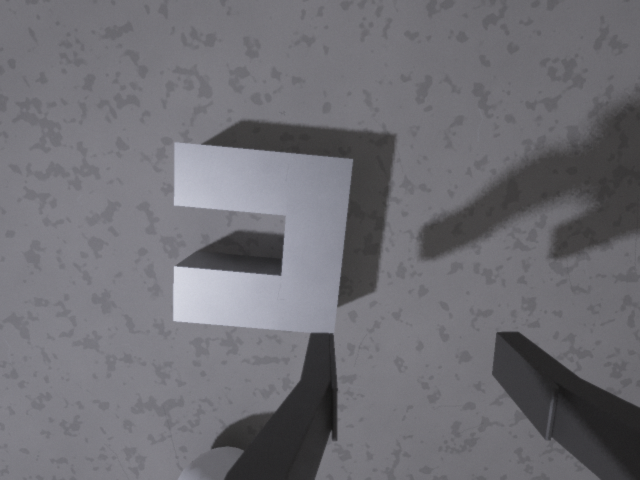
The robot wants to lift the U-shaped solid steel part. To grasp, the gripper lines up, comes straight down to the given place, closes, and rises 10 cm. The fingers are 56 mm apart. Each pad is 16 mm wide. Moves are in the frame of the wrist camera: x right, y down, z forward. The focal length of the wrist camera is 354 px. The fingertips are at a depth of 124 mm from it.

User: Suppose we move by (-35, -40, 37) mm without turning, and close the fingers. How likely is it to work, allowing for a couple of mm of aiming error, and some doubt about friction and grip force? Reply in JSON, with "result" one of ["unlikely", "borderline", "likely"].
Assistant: {"result": "borderline"}
